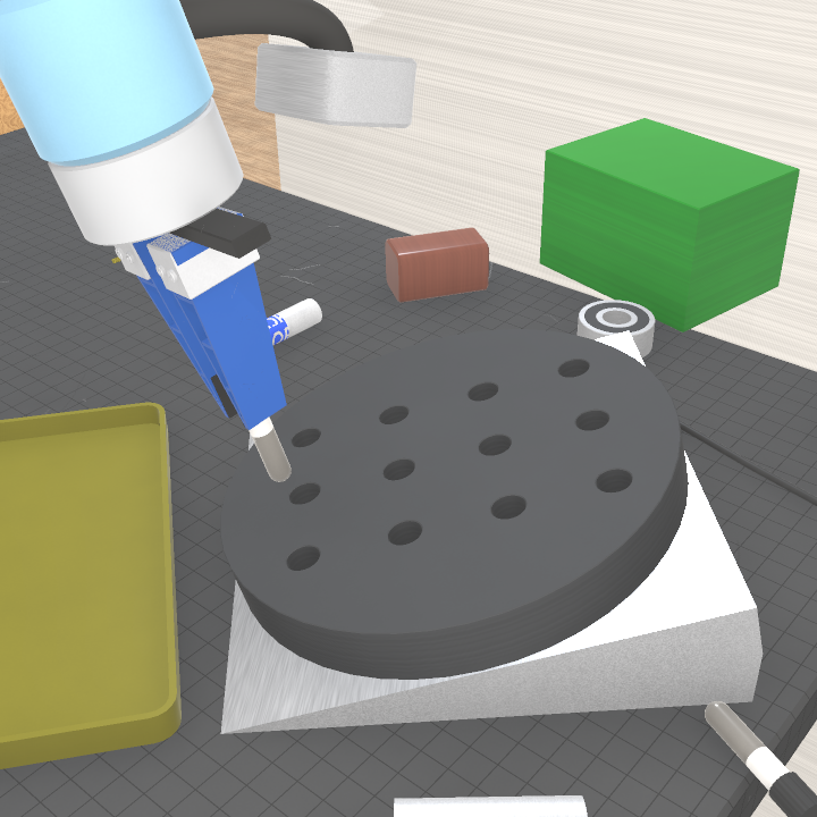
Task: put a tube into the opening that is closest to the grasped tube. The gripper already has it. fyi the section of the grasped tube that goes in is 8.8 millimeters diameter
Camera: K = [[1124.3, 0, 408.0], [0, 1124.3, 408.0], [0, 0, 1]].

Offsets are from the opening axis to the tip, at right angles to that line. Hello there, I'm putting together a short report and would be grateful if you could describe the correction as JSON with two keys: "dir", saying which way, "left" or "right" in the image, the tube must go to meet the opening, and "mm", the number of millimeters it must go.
{"dir": "right", "mm": 5.3}
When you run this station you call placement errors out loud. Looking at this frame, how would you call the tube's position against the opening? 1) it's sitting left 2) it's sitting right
1
